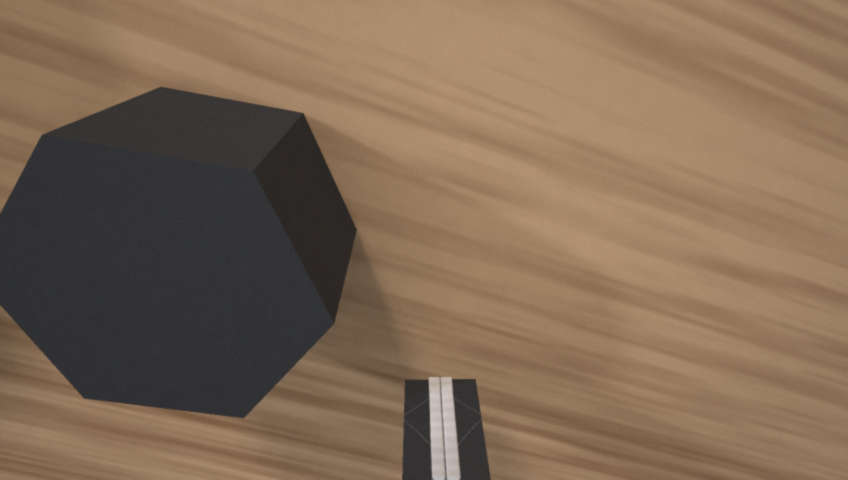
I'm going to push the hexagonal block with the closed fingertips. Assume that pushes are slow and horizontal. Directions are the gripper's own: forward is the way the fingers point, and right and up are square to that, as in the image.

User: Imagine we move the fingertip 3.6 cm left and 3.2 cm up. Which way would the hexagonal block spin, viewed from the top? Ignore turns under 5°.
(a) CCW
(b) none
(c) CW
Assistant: b

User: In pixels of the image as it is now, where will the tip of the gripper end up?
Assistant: (257, 280)

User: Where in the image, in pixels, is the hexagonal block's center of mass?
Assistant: (200, 246)
